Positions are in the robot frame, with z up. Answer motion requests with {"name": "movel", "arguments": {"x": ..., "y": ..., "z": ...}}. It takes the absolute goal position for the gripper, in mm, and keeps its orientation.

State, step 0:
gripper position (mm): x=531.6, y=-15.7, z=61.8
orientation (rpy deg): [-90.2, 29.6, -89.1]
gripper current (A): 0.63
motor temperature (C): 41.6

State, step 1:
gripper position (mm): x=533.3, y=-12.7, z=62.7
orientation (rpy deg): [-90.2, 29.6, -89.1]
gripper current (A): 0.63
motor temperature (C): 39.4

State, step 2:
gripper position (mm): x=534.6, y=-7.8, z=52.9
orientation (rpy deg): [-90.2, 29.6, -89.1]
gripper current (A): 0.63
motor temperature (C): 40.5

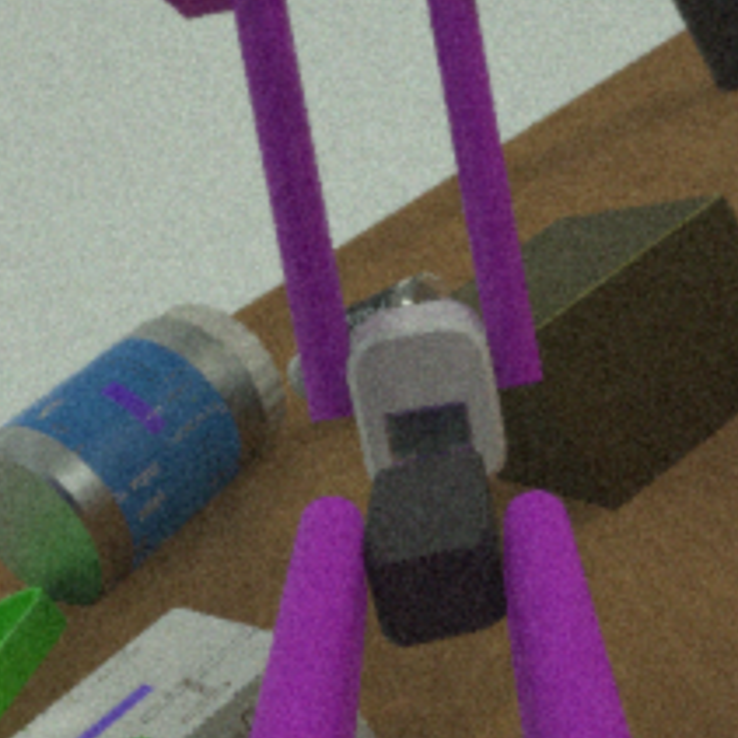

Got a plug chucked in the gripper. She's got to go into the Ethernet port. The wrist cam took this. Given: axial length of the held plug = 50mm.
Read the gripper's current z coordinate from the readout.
52.9
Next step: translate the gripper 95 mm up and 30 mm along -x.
{"name": "movel", "arguments": {"x": 504.6, "y": -7.8, "z": 147.9}}
